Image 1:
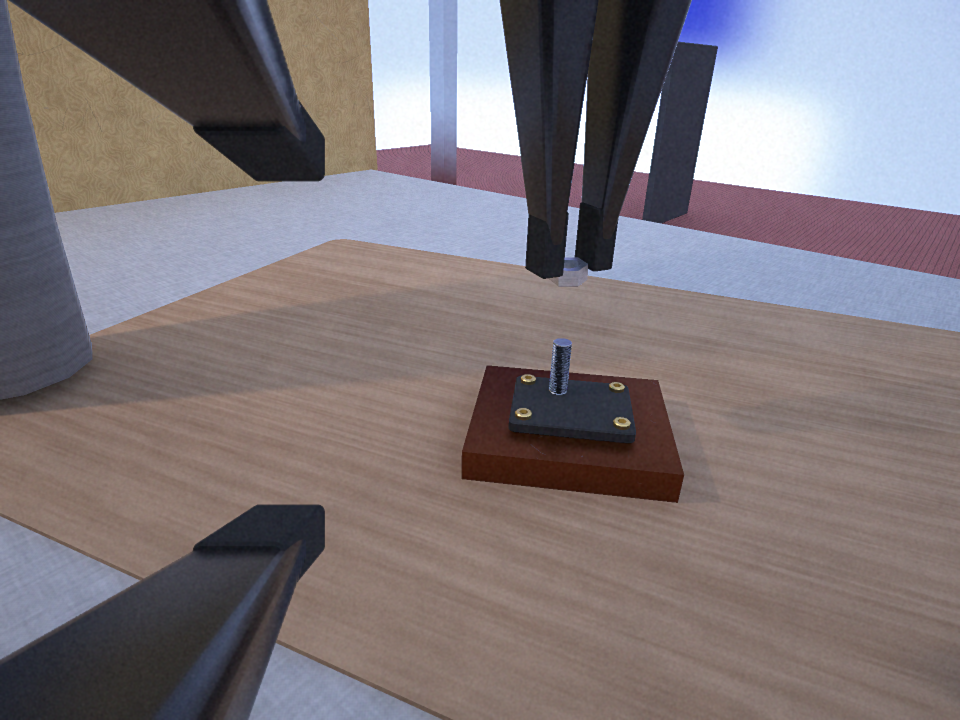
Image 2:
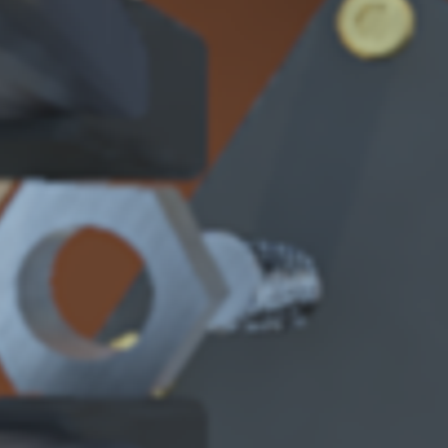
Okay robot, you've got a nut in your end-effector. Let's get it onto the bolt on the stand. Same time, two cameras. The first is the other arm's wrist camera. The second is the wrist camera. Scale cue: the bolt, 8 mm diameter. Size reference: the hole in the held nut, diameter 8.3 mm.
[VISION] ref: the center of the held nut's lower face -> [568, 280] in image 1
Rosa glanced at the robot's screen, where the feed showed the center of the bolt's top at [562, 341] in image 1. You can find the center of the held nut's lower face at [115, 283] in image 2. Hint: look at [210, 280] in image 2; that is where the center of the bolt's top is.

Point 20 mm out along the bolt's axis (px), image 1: [567, 296]
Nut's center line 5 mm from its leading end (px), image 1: [568, 268]
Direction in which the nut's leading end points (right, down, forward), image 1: [0.06, 0.85, 0.53]
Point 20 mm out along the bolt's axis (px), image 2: [131, 270]
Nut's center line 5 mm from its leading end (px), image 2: [93, 289]
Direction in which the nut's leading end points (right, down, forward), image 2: [-0.05, -0.11, 0.99]
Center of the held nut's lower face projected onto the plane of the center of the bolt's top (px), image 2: [226, 294]
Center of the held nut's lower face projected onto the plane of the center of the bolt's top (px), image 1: [562, 343]
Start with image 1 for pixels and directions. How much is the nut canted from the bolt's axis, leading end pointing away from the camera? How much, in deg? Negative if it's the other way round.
5.9
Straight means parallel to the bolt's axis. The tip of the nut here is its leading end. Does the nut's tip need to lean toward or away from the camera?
It needs to lean toward the camera.
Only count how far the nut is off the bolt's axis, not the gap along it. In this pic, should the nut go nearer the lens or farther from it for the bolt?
Farther
